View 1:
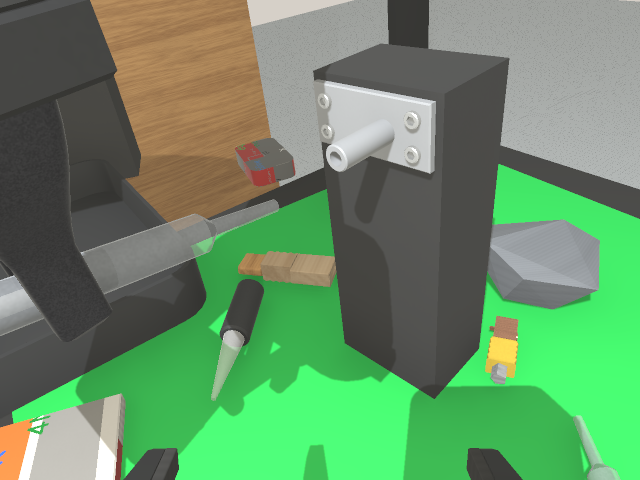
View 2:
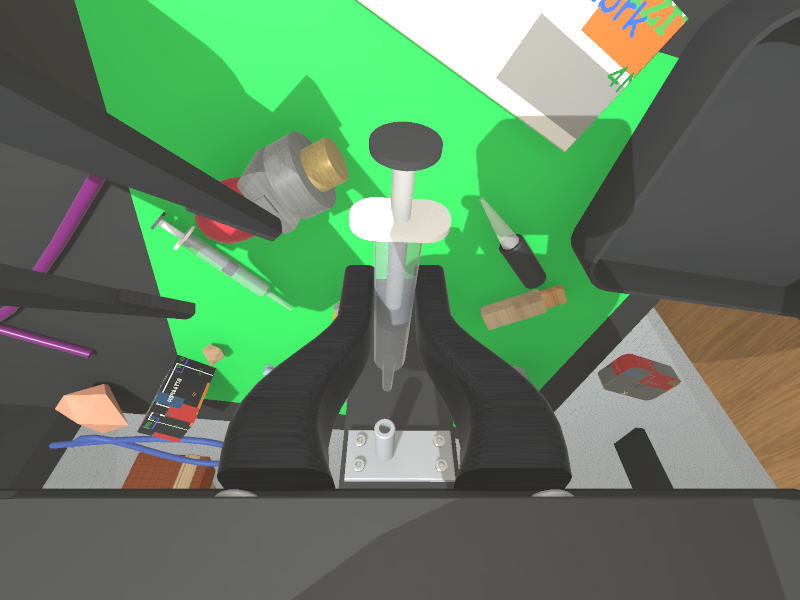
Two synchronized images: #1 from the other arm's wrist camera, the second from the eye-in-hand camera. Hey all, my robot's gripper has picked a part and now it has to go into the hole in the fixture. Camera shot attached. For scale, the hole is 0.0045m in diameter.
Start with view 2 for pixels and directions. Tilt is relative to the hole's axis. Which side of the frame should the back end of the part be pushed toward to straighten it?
Left
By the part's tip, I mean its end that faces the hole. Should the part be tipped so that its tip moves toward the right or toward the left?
Its tip should move toward the right.
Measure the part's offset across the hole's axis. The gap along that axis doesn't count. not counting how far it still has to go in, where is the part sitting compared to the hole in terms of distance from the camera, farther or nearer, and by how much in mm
farther, 4.0 mm
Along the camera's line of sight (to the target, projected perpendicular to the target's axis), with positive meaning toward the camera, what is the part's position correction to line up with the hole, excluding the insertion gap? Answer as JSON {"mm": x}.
{"mm": 4.0}
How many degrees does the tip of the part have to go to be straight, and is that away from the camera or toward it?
8°, toward the camera
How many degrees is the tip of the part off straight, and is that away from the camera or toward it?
8°, away from the camera
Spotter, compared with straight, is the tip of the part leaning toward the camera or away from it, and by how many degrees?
Away from the camera, 8°
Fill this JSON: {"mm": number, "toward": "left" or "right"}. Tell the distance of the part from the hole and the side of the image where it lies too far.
{"mm": 1.0, "toward": "right"}
